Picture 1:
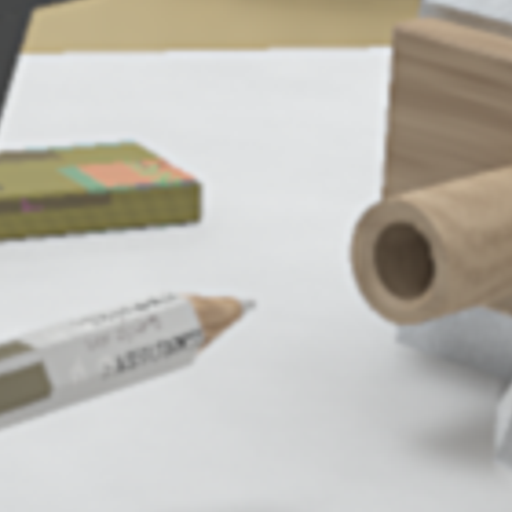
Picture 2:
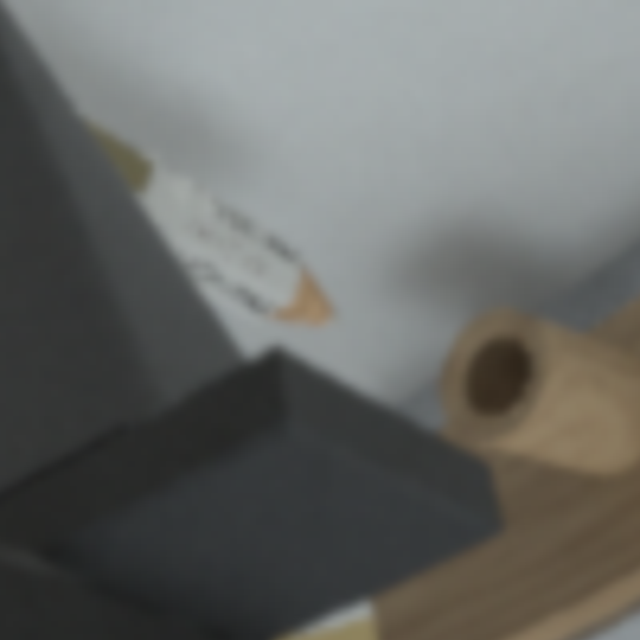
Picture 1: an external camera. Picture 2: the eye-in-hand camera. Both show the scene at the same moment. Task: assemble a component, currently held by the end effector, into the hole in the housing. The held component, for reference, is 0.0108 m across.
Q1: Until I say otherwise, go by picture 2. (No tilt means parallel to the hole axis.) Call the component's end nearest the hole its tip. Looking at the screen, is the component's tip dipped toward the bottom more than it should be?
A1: Yes
